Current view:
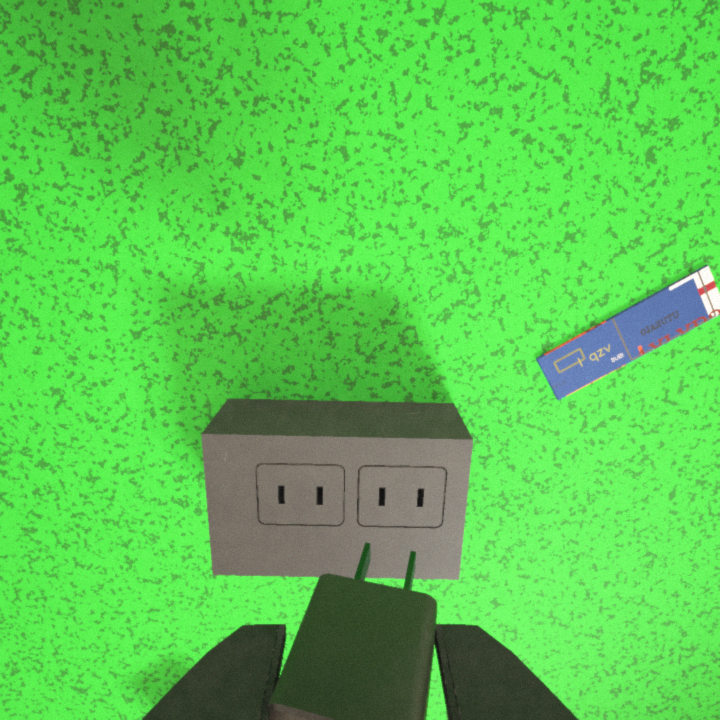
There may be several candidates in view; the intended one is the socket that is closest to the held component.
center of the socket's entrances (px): [401, 497]
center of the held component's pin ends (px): [390, 554]
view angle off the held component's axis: 48°
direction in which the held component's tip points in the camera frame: [0.25, -0.41, 0.88]
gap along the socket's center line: 26 mm
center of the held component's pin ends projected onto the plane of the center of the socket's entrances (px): [385, 501]
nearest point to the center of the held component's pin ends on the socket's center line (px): [409, 549]

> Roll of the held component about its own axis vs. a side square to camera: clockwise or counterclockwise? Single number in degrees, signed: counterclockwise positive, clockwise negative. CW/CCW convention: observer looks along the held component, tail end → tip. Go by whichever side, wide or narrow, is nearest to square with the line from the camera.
9

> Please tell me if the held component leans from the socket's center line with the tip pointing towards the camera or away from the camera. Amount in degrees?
towards, 7°

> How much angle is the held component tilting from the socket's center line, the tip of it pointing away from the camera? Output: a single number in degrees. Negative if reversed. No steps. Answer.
-7

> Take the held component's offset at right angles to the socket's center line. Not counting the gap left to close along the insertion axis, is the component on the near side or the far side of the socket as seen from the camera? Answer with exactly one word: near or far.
far

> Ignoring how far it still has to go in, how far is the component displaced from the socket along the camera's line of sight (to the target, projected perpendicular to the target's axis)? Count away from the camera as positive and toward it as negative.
+1 mm

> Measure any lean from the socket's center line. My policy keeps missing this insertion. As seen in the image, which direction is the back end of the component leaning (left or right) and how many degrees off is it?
Left, 15 degrees

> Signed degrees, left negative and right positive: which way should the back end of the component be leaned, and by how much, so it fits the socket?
+15°

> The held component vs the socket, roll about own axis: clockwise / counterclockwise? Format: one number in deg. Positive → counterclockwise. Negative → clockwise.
1
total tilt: 17°
